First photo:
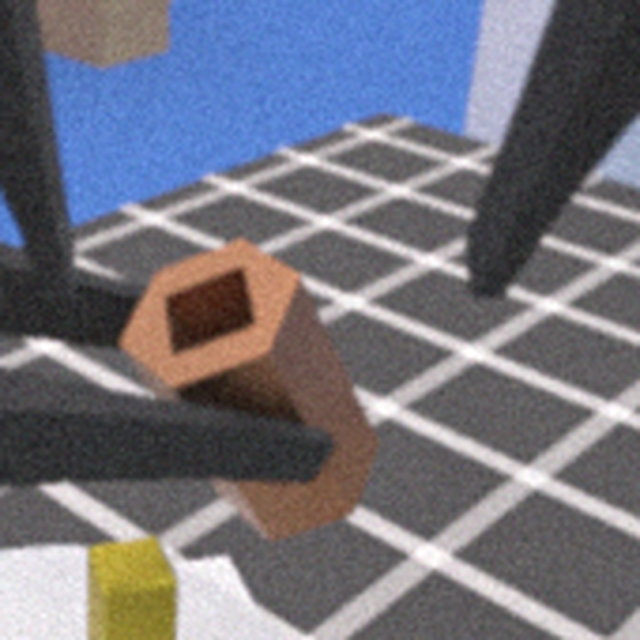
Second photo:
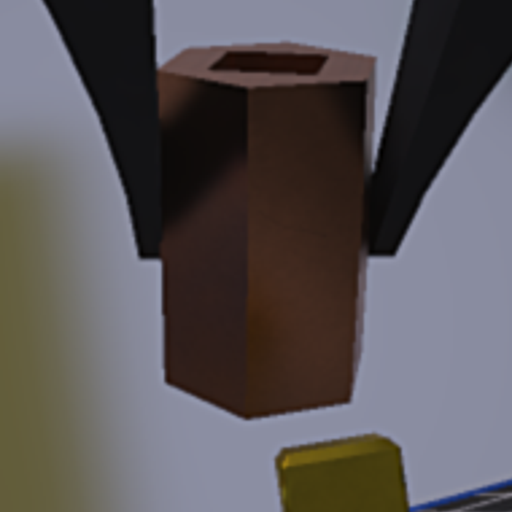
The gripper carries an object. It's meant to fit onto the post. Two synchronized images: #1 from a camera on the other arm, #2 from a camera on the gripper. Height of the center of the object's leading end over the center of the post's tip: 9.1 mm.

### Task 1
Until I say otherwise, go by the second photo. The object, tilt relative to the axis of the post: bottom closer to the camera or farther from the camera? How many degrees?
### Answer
Farther, 28 degrees

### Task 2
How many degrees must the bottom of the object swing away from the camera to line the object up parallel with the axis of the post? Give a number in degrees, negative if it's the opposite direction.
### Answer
-28

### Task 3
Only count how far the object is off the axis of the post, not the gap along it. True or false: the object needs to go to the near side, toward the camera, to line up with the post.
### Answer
True

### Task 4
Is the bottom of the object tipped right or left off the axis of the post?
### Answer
Left

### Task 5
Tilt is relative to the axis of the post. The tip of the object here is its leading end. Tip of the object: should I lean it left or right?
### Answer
Right.

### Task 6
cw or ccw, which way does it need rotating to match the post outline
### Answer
ccw

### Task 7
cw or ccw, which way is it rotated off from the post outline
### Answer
cw
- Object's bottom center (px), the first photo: [299, 471]
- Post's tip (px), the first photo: [132, 560]
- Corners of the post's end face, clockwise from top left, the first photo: [92, 545], [154, 535], [173, 575], [109, 586]
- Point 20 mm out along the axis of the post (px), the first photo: [134, 459]
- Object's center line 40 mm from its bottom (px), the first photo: [213, 318]
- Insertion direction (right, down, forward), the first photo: [-0.02, 0.86, 0.51]
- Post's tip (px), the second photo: [333, 443]
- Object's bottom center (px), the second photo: [265, 369]
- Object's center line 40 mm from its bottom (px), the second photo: [270, 76]
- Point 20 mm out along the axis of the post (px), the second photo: [303, 258]
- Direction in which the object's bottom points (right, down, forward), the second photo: [0.02, 0.90, 0.43]
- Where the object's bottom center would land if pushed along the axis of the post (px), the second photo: [276, 435]
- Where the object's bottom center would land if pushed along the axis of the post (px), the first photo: [295, 514]

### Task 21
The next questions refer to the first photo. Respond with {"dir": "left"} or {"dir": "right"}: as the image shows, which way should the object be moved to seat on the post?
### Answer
{"dir": "left"}

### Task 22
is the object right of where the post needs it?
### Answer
yes
